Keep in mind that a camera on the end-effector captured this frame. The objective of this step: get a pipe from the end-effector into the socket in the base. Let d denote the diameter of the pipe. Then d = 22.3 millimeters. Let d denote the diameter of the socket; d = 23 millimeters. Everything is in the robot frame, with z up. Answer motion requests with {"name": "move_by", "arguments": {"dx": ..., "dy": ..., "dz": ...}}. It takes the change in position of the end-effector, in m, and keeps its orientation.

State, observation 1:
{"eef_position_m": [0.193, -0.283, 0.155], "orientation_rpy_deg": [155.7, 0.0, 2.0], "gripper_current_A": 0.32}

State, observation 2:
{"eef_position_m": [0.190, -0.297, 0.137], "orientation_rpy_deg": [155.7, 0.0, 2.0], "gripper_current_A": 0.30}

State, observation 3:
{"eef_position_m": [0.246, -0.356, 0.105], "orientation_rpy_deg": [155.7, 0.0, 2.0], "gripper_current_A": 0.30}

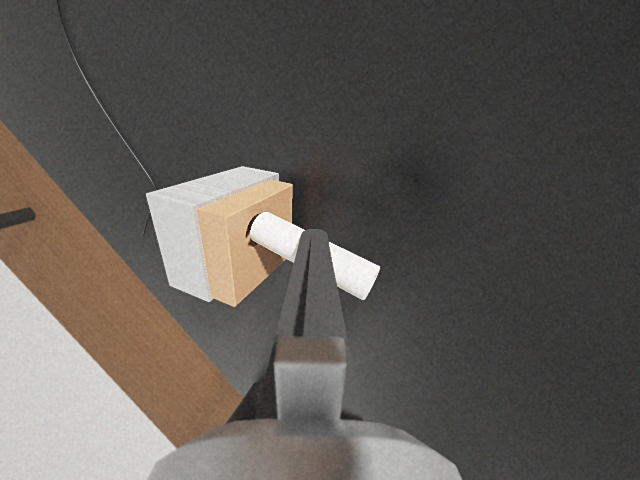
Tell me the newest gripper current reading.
0.30 A
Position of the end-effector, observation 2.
[0.190, -0.297, 0.137]
